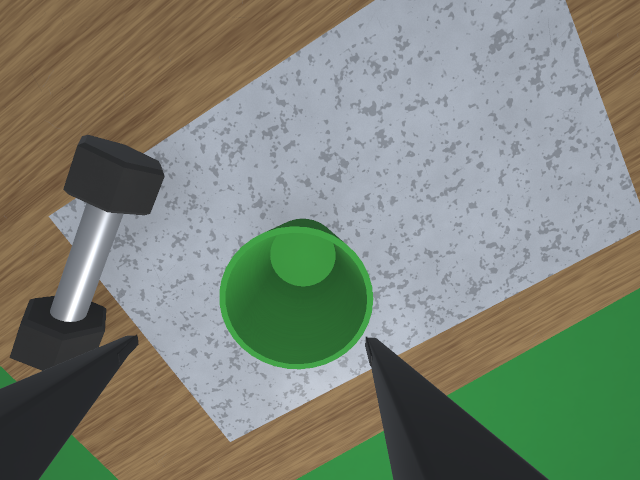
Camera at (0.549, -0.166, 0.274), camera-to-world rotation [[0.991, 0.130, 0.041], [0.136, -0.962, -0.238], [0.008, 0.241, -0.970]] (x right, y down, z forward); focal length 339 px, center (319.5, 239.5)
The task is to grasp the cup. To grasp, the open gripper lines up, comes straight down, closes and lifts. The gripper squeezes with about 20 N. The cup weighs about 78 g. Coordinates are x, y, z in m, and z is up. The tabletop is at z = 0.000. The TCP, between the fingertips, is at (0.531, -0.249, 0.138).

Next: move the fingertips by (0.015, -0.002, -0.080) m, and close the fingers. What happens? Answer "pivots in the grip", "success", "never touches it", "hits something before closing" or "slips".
success

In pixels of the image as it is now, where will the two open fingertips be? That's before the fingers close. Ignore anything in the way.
(220, 281) and (369, 283)
